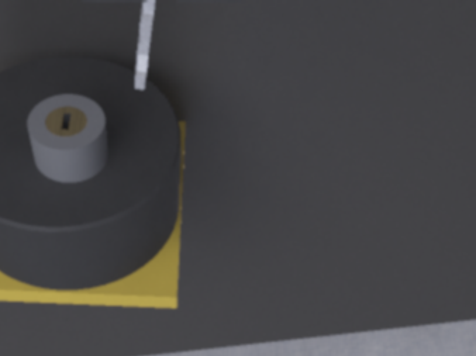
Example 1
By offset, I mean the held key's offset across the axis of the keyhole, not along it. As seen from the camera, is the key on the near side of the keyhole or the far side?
near
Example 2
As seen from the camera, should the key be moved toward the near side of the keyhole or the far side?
far
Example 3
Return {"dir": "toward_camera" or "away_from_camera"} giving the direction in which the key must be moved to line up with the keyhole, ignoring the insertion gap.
{"dir": "away_from_camera"}
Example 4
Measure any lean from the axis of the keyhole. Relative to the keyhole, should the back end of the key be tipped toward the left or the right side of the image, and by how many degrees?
Toward the left side, 7.0 degrees
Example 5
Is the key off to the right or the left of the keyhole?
It's off to the right.
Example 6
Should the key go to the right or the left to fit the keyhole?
It should go to the left.
